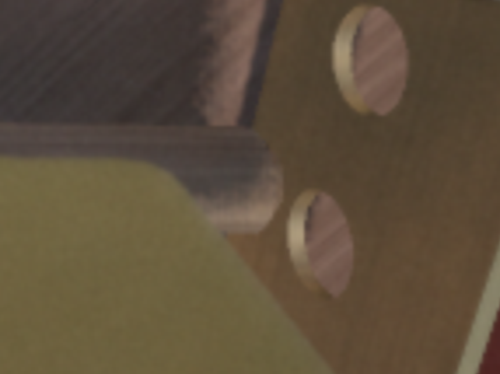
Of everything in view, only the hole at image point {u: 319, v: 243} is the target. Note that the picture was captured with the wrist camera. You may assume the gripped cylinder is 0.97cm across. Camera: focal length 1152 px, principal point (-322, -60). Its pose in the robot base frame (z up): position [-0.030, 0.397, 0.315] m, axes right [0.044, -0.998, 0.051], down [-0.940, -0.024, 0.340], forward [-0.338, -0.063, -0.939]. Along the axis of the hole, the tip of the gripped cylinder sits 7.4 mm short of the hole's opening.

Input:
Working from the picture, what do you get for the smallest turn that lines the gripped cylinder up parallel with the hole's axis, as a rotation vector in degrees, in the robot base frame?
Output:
[0, 0, 0]
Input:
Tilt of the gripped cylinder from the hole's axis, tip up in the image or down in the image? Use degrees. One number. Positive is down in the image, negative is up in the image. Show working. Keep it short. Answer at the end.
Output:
Tip at (262, 179)
10 mm back along its center line: (158, 178)
If it were straight, that would be at (158, 178)
The difference has a component of 0.0 px down in the image
At about 11.07 px/mm, that's 0.0 / 11.07 = 0.0 mm
Its rear end leans asin(0.0 / 10) = 0° that way
=> 0
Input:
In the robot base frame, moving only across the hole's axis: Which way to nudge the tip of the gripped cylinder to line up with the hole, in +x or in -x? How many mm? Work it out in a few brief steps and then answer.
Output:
Move down in the image ≈ 5.9 mm, along [-0.84, 0.00, 0.54]
Move away from the camera ≈ 4.3 mm, along [-0.54, 0.00, -0.84]
x: 5.9 × -0.84 + 4.3 × -0.54 = -7.3 mm
=> 7.3 mm -x
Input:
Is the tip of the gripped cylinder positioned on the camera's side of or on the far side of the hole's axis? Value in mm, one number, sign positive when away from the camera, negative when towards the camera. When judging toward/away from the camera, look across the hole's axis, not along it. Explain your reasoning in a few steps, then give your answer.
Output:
Tip at (262, 179), hole at (319, 243)
Gap along the axis ≈ 7.4 mm
Pushed straight in, it lands at (339, 180)
Its miss has a component of 27.9 px towards the camera
Scale that way ≈ 6.51 px/mm
Offset = 27.9 / 6.51 = 4.3 mm
=> -4.3
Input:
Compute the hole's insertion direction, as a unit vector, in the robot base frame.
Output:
[0.00, -1.00, 0.00]
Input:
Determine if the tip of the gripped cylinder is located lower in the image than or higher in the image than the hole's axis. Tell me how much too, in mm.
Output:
5.9 mm higher
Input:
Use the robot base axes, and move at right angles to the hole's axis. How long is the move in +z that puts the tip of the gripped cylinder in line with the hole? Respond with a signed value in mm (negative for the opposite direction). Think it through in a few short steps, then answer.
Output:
Move down in the image ≈ 5.9 mm, along [-0.84, 0.00, 0.54]
Move away from the camera ≈ 4.3 mm, along [-0.54, 0.00, -0.84]
z: 5.9 × 0.54 + 4.3 × -0.84 = -0.4 mm
=> -0.4
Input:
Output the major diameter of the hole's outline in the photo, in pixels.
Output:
110
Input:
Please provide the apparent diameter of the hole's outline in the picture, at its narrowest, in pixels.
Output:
63
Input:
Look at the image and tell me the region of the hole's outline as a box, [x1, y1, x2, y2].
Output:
[287, 189, 353, 298]
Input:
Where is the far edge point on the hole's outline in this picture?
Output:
(288, 241)
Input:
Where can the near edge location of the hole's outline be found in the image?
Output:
(352, 245)
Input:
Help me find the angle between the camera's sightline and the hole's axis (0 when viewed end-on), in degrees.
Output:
58
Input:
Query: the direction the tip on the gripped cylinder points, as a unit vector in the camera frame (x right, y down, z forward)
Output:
[1.00, 0.02, 0.06]
